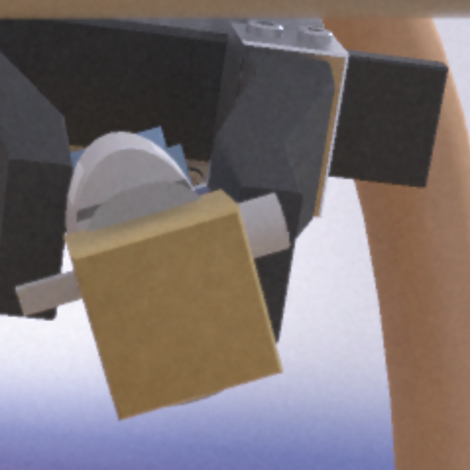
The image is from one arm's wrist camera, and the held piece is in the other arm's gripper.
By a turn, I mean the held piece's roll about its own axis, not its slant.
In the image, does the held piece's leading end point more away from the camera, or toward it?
toward

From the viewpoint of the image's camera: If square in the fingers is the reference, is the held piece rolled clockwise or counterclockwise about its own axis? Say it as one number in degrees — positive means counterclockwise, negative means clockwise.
23

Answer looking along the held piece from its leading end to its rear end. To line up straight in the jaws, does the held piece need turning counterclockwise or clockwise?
clockwise

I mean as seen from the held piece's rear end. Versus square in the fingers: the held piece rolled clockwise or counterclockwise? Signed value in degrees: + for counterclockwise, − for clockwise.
-23

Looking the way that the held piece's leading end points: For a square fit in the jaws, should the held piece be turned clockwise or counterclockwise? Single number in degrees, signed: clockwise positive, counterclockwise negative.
-23
